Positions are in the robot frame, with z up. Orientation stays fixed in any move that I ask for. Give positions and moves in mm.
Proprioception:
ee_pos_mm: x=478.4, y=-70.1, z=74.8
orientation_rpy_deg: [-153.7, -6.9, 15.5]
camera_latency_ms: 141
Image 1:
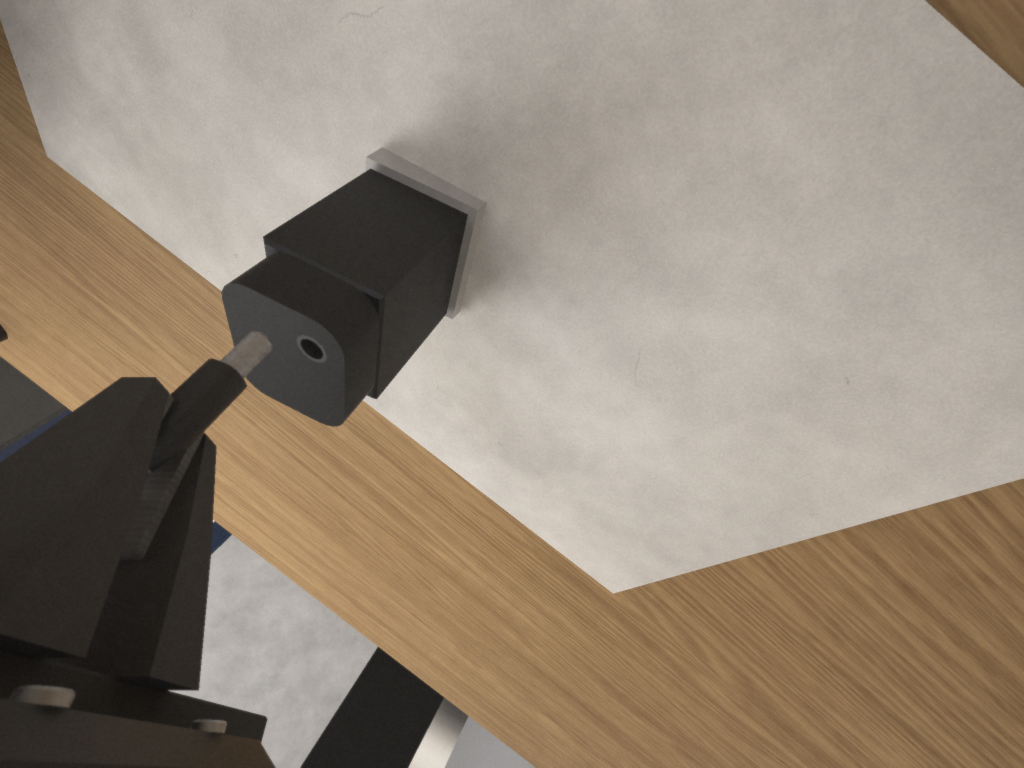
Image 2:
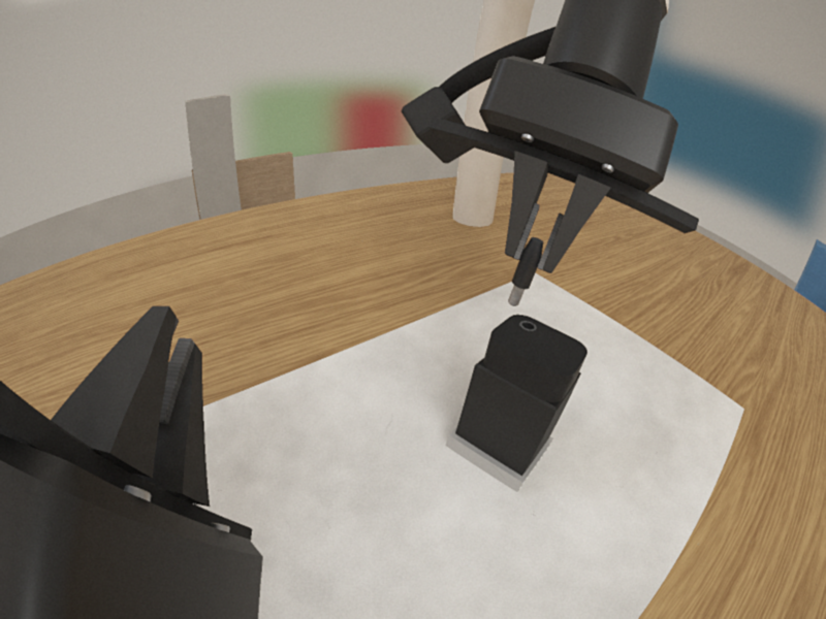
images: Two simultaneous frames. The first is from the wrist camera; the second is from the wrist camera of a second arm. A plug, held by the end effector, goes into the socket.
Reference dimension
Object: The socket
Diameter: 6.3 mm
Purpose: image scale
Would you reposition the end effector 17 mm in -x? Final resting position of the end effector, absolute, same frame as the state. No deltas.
x=461.4, y=-70.1, z=74.8

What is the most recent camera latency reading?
141 ms
